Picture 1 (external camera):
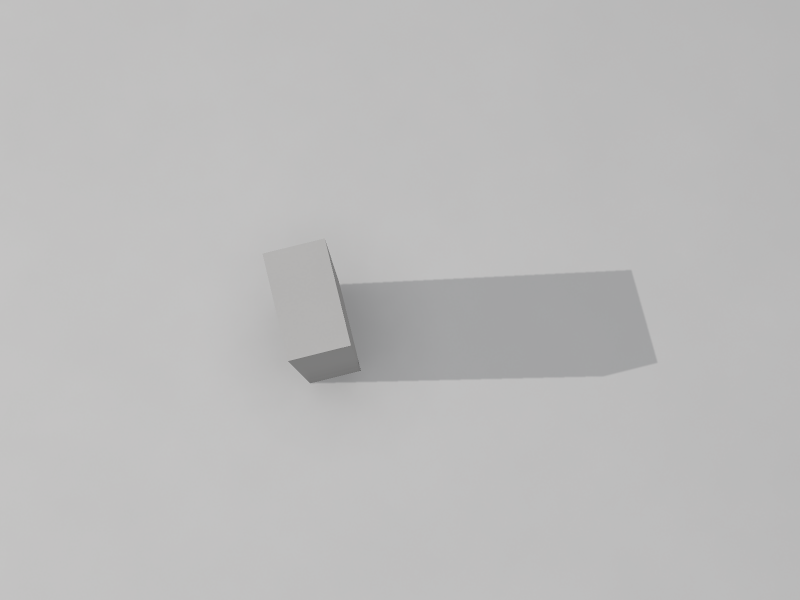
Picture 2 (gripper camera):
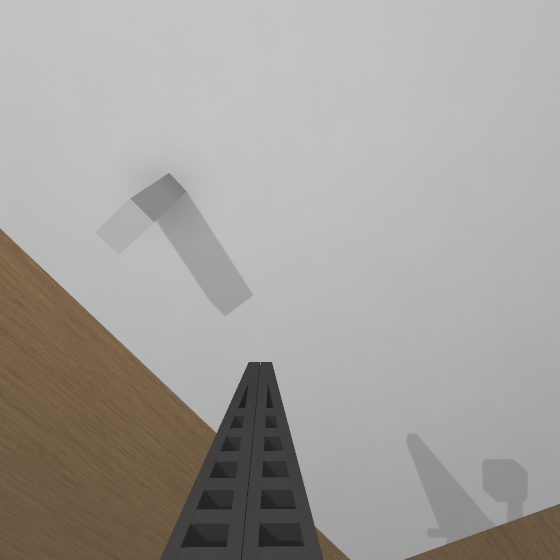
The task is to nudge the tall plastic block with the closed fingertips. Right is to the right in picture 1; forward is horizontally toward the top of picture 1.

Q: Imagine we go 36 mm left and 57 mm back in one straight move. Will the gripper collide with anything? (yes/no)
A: no
